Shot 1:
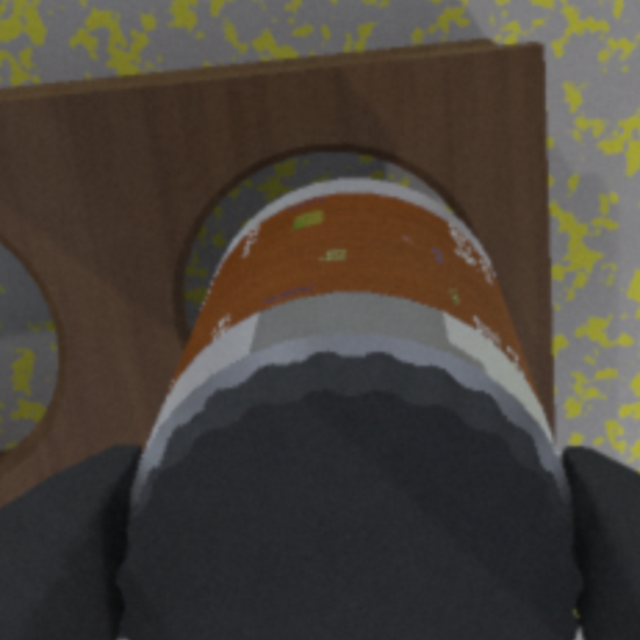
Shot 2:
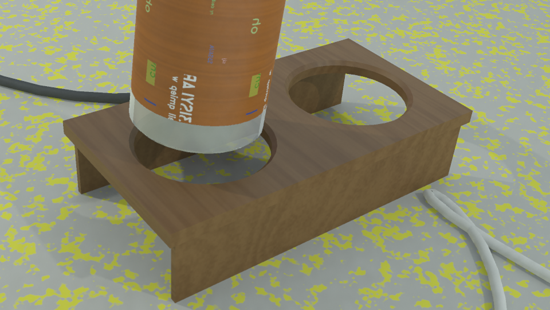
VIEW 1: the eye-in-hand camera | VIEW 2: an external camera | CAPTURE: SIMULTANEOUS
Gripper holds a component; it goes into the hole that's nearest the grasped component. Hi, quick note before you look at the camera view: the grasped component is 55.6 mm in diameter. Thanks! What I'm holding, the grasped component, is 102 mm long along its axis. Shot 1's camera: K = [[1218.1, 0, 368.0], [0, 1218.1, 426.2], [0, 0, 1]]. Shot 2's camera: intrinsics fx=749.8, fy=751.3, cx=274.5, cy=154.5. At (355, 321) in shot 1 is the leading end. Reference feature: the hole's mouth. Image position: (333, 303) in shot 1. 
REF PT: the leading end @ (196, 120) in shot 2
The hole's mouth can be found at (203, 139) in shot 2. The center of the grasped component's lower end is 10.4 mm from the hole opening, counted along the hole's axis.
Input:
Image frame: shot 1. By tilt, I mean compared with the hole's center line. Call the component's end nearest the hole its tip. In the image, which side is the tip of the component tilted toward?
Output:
Right
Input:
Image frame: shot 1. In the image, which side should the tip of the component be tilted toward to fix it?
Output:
Left
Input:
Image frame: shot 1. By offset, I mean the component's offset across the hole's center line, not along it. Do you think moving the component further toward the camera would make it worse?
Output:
No
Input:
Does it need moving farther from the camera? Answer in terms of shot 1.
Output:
No.
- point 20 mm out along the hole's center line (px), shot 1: (341, 336)
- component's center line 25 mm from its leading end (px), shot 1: (354, 367)
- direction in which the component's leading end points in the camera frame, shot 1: [0.00, -0.39, 0.92]
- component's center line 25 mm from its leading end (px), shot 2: (203, 66)
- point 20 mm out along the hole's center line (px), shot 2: (205, 99)
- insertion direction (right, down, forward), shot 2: [-0.08, 0.82, 0.57]
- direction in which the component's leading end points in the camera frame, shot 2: [-0.16, 0.84, 0.51]
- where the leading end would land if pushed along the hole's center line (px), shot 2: (196, 141)
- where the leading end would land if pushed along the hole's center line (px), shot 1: (350, 305)
